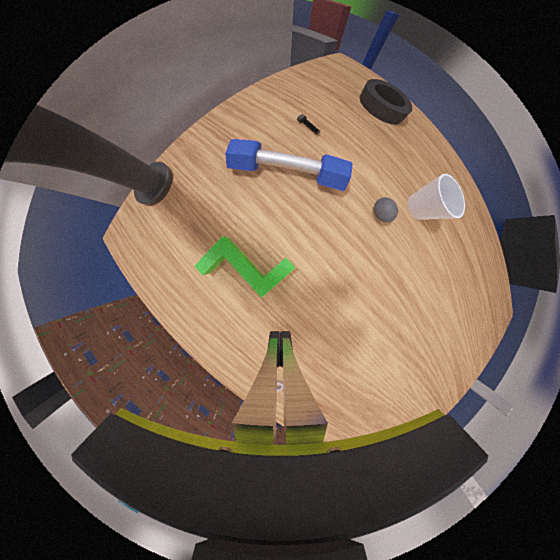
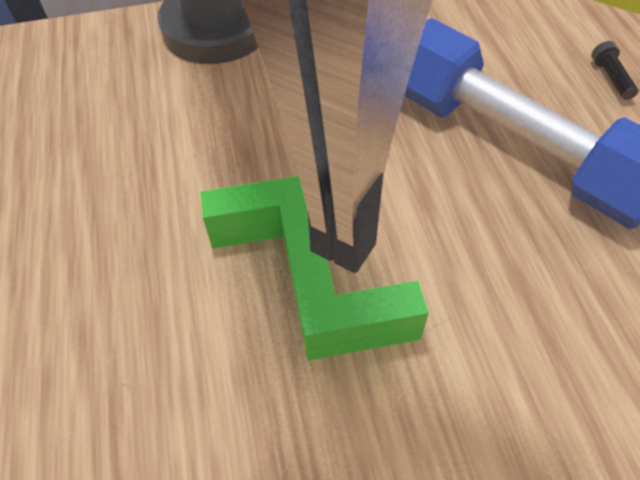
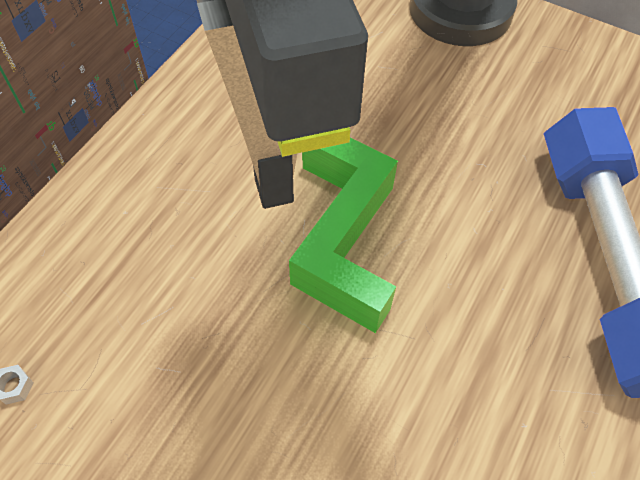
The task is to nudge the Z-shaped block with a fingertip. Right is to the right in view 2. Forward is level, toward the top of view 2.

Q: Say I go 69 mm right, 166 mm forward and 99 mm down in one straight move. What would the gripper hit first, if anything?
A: Nothing
